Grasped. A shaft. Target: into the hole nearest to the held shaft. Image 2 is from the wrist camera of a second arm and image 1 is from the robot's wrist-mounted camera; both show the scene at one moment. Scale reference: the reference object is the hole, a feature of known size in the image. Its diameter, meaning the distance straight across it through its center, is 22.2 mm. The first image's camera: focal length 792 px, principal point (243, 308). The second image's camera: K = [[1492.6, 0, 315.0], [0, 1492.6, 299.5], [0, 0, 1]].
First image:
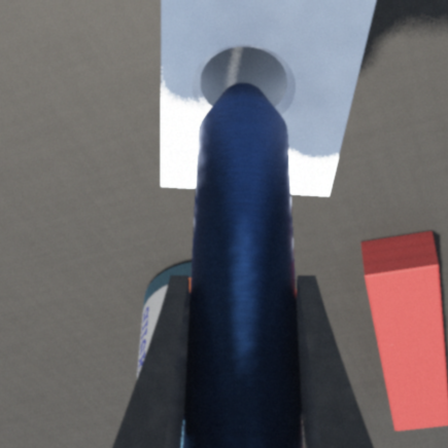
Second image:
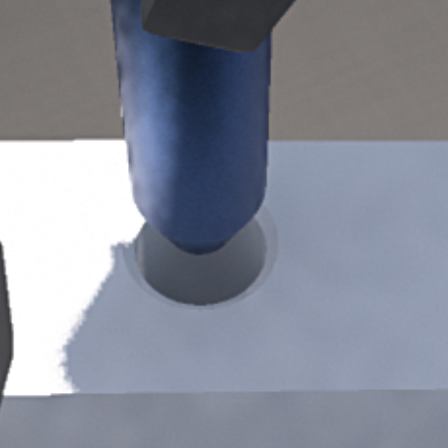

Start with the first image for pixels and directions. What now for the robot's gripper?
It's lined up and straight, so push it straight in.
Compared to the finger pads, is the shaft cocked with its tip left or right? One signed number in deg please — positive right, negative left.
0
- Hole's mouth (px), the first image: (243, 88)
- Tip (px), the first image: (243, 100)
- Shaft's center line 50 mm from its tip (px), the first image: (243, 253)
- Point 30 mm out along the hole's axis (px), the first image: (243, 172)
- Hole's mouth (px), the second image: (200, 242)
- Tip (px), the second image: (199, 227)
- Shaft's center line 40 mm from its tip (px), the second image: (194, 73)
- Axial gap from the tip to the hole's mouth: 4.3 mm
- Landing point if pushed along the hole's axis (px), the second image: (200, 241)
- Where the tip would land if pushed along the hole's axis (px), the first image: (243, 89)
